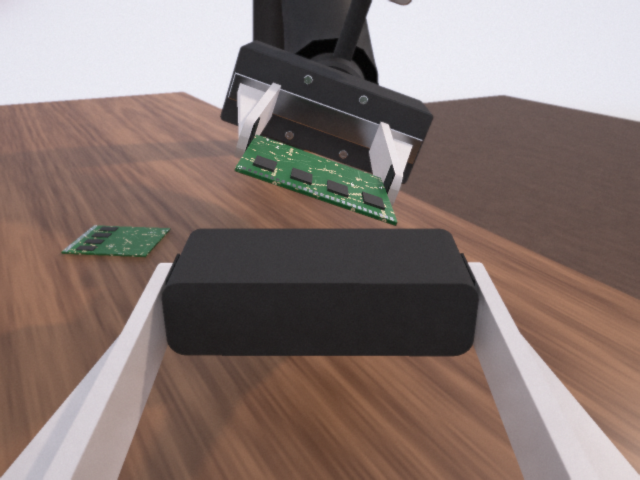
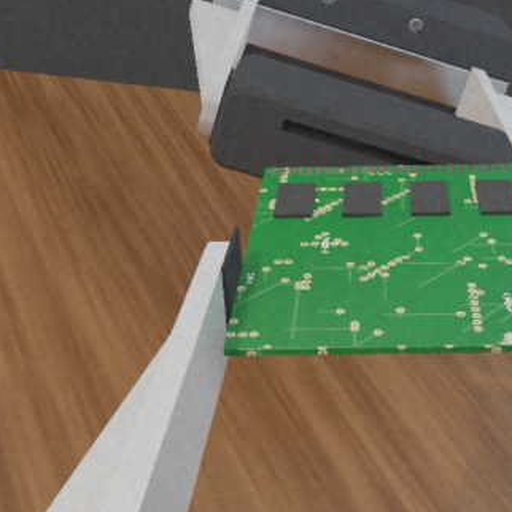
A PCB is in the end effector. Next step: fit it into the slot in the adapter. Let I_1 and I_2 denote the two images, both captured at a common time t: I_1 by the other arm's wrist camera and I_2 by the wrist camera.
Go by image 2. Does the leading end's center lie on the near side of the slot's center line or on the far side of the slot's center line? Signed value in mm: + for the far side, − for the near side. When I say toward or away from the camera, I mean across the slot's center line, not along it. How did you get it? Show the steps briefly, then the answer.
Image 2: leading end at x=396, y=168, slot at x=397, y=158
Image 1: leading end at x=316, y=197, slot at x=303, y=245
Let g be the gap along the axis, d the offset away from image 2's camera, and s the offset to the right in image 2
s ≈ -0.7 mm
In image 2 it looks 2.1 mm out along the axis: 0.33 g + 0.94 d = 2.1
In image 1 it looks 16.8 mm out along the axis: 0.44 g - 0.83 d + 0.35 s = 16.8
Solving: g = 25.8 mm, d = -6.8 mm
Answer: -6.8
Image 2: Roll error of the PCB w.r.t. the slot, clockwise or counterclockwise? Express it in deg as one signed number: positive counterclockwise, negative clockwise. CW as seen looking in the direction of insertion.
19
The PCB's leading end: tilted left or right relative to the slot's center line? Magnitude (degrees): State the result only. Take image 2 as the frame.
Right, 3°
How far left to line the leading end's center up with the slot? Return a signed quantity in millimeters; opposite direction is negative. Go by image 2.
-0.7
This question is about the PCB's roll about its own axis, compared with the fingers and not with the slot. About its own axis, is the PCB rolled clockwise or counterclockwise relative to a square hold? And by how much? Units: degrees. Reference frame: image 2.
0°
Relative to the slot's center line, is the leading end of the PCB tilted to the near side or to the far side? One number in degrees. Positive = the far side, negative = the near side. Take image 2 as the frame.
-6
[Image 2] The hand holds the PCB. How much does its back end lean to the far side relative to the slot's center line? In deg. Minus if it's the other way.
6
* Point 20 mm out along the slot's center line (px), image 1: x=305, y=219
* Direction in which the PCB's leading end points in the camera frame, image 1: [-0.01, 0.32, -0.95]
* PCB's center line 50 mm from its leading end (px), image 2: x=401, y=289
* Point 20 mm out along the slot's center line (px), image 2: x=402, y=187
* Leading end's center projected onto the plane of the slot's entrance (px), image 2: x=390, y=133
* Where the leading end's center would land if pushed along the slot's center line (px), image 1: x=316, y=228
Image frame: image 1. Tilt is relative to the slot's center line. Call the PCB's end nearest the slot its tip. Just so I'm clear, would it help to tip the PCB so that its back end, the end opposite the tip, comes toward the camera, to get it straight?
Yes
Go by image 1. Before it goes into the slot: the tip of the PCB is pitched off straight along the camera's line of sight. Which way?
Toward the lens
